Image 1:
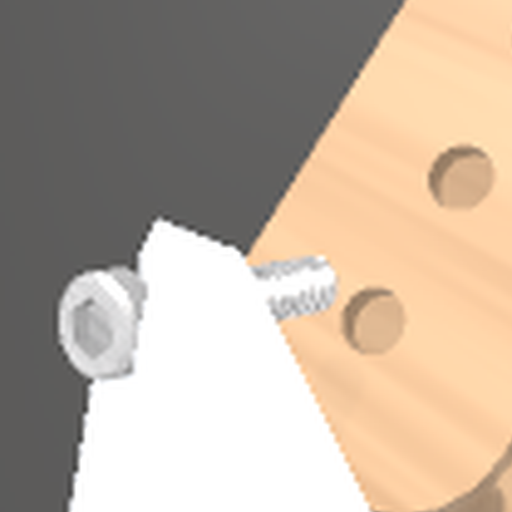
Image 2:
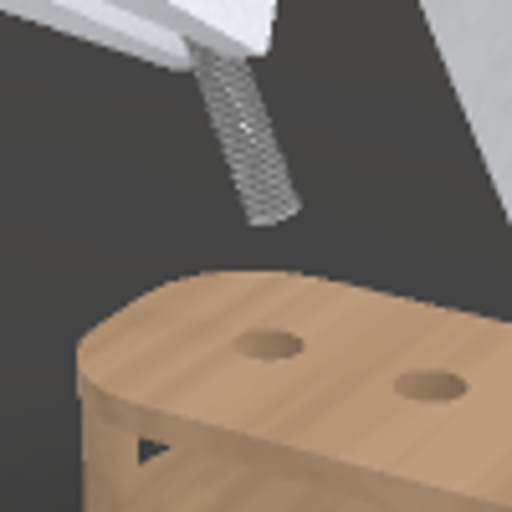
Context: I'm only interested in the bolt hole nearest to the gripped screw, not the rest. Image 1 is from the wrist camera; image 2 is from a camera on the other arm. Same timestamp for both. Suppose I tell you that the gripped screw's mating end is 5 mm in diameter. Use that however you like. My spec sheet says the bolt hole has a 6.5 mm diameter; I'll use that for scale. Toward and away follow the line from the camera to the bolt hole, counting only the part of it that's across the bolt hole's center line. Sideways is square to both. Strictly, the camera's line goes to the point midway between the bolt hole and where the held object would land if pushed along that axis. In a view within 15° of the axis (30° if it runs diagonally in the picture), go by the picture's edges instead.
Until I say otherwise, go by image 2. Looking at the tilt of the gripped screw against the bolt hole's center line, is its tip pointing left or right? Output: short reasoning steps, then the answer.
Tip at [275, 215]
10 mm back along its center line: [237, 112]
If it were straight, that would be at [276, 110]
The difference has a component of 39.6 px left
At about 11.43 px/mm, that's 39.6 / 11.43 = 3.5 mm
Its rear end leans asin(3.5 / 10) = 20° that way, so its tip points right
So: Right
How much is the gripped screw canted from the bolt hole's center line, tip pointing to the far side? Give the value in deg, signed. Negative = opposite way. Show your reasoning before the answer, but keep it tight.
If it were straight, the gripped screw would be seen about 68° from end-on
It's seen about 77° from end-on
Its rear end leans 77 - 68 = 9° to the far side, so its tip points to the near side
So: -9
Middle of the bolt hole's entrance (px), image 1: [372, 321]
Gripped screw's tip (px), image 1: [315, 283]
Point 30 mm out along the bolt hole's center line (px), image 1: [218, 234]
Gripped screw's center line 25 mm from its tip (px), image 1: [124, 321]
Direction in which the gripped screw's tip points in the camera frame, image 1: [0.68, 0.02, 0.73]
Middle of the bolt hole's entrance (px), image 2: [268, 344]
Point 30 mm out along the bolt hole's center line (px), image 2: [272, 31]
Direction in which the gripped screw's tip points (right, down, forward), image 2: [0.36, 0.92, 0.15]
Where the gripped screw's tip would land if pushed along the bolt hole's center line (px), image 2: [273, 344]
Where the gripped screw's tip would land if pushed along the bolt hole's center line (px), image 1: [372, 315]
